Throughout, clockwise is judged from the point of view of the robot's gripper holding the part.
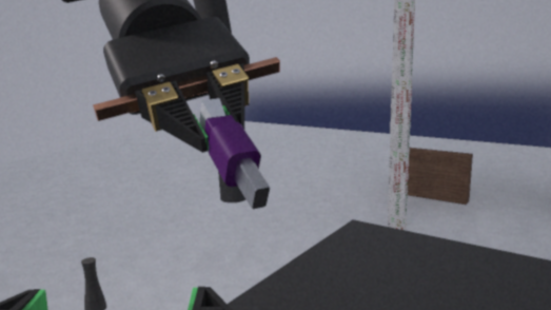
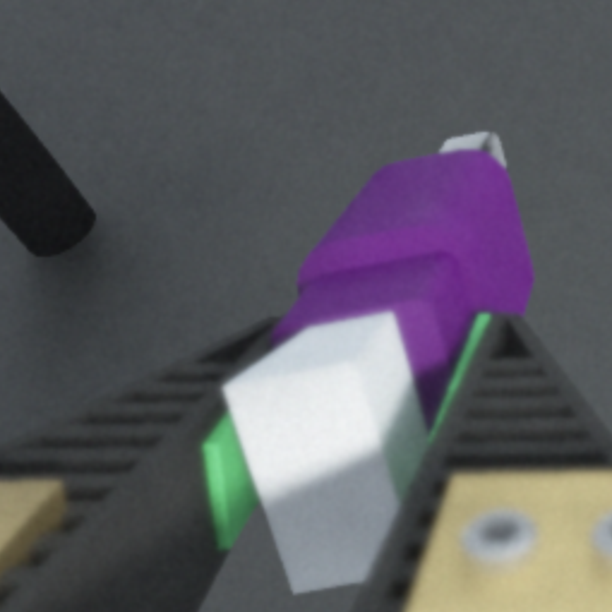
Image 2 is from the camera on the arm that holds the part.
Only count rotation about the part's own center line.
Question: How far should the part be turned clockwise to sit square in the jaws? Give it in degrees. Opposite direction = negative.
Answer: 11

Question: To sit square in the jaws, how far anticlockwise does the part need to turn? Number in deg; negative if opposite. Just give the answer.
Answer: -11

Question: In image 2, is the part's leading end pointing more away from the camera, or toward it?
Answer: away
